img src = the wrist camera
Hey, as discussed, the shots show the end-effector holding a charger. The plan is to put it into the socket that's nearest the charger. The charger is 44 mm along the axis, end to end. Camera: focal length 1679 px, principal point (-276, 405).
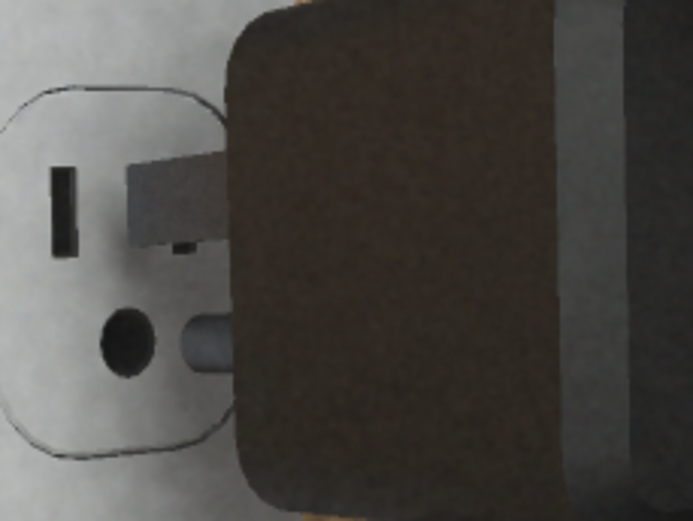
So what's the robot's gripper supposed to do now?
It's lined up and straight, so guide it straight in.
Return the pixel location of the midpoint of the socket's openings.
(126, 272)
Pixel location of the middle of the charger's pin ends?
(196, 269)
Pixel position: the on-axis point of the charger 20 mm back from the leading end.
(400, 257)
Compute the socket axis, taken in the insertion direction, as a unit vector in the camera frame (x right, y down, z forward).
[-0.45, -0.05, 0.89]
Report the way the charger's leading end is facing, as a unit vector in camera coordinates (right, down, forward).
[-0.45, -0.03, 0.89]
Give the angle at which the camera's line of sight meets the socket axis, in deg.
40
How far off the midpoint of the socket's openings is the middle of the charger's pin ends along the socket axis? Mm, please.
8.3 mm
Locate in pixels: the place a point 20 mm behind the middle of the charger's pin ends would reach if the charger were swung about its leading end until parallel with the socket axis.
(400, 262)
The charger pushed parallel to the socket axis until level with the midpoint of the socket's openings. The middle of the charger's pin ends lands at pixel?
(126, 272)
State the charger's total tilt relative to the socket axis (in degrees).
1
